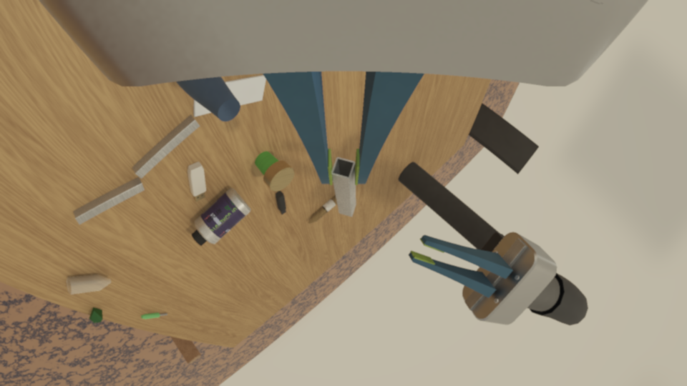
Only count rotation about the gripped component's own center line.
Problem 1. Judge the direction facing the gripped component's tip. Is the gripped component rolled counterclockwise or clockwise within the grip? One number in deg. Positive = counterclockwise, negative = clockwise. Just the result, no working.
+17.3
